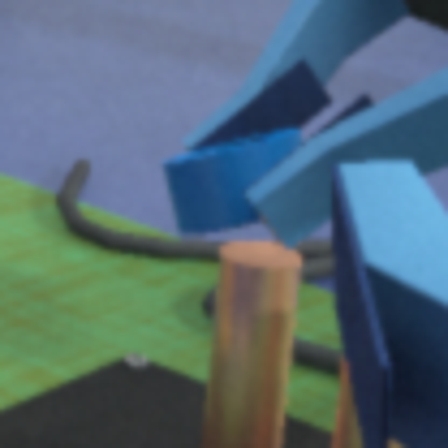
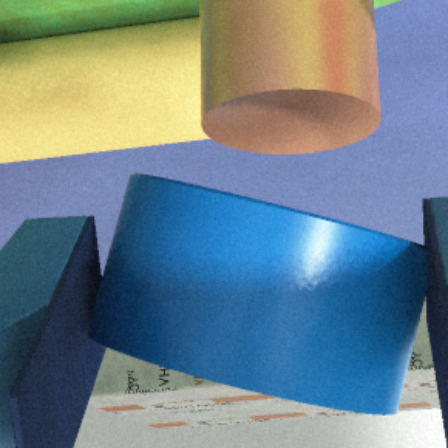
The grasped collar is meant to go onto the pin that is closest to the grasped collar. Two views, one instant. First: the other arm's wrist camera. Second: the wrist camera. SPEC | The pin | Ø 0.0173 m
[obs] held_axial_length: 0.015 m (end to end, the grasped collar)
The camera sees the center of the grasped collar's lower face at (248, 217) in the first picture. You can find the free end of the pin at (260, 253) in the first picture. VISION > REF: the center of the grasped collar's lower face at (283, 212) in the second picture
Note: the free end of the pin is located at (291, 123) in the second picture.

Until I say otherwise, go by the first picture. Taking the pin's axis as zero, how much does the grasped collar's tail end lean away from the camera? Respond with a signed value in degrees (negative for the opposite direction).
+11

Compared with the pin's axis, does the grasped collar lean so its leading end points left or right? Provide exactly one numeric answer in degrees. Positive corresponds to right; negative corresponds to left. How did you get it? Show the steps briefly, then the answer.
Leading end at (248, 217)
10 mm back along its center line: (237, 171)
If it were straight, that would be at (252, 171)
The difference has a component of 15.7 px left
At about 4.77 px/mm, that's 15.7 / 4.77 = 3.3 mm
Its tail end leans asin(3.3 / 10) = 19° that way, so its leading end points right
Answer: +19

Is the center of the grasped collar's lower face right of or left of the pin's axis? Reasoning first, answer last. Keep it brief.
Leading end at (248, 217), pin at (260, 253)
Gap along the axis ≈ 7.8 mm
Pushed straight on, it lands at (244, 252)
Its miss has a component of 16.1 px left
Scale that way ≈ 4.73 px/mm
Offset = 16.1 / 4.73 = 3.4 mm
Answer: Left

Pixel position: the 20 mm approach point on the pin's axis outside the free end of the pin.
(270, 163)

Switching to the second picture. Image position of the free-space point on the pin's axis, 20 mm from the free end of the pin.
(298, 331)

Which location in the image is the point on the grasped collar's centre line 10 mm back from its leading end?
(257, 314)

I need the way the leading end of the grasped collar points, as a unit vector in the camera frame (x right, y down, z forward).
[0.24, -0.96, 0.12]

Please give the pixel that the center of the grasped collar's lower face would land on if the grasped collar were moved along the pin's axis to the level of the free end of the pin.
(281, 136)
